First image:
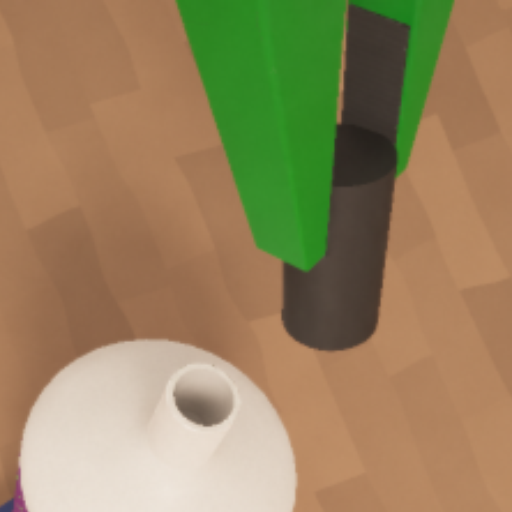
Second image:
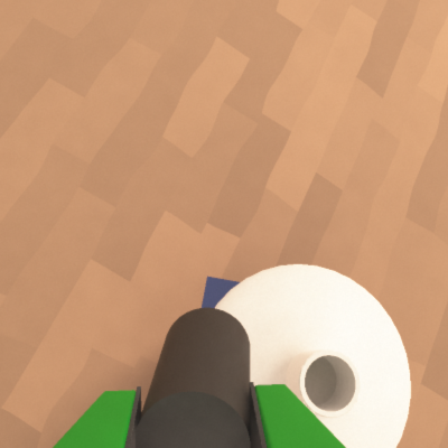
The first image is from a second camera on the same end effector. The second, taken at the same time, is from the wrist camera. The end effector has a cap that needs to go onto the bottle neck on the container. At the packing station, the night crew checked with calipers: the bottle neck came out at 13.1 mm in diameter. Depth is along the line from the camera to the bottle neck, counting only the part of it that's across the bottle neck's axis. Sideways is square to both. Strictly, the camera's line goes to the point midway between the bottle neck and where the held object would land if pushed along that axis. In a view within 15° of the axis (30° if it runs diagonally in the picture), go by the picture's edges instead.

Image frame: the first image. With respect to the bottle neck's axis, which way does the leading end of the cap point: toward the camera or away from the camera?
Toward

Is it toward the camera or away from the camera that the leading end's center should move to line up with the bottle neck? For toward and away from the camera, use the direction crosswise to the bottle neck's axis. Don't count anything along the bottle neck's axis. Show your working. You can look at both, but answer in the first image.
The first image: leading end at (329, 319), bottle neck at (204, 397)
The second image: leading end at (207, 348), bottle neck at (330, 383)
Let g be the gap along the axis, d the offset away from the first image's camera, and s the offset to the right in the first image
s ≈ 10.7 mm
In the first image it looks 23.1 mm out along the axis: 0.47 g + 0.88 d - 0.07 s = 23.1
In the second image it looks -24.6 mm out along the axis: 0.21 g - 0.91 d - 0.35 s = -24.6
Solving: g = 5.5 mm, d = 24.2 mm
So: Toward

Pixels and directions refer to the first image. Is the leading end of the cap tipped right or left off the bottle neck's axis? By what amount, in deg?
25° right
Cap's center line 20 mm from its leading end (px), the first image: (336, 220)
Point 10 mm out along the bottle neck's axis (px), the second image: (341, 385)
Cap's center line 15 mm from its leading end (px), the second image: (201, 388)
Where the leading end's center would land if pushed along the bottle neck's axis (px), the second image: (206, 348)
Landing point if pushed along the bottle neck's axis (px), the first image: (318, 334)
